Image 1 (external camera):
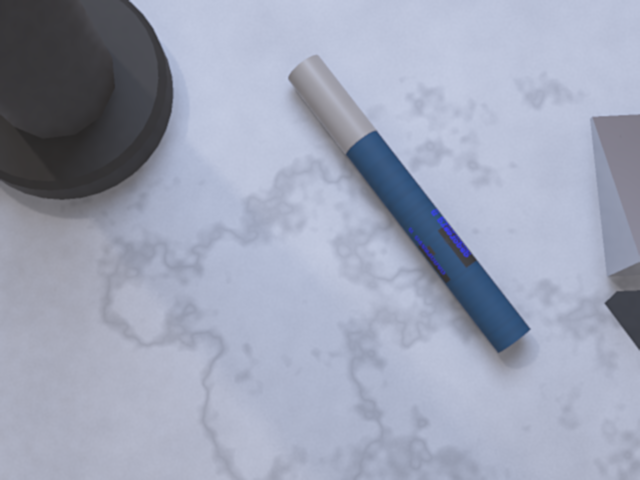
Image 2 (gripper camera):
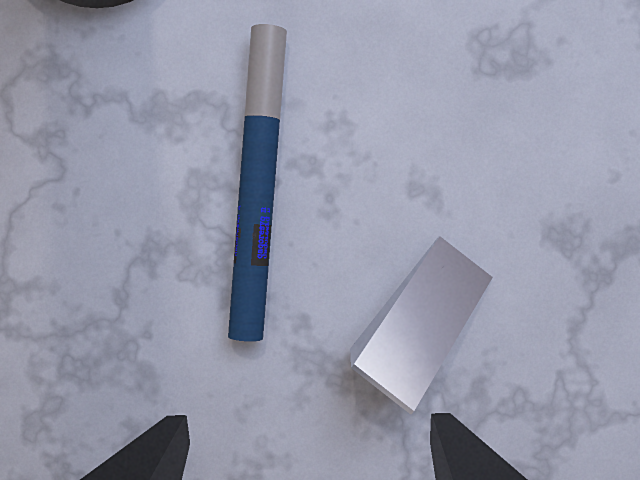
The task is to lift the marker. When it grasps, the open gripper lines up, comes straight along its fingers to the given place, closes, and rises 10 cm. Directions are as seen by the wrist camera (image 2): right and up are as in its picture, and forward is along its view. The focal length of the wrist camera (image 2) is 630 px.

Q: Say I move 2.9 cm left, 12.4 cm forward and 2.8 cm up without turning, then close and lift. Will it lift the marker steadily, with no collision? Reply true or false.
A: true

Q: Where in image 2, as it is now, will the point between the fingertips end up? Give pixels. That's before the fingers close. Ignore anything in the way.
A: (250, 285)

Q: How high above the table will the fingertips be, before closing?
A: 0.8 cm
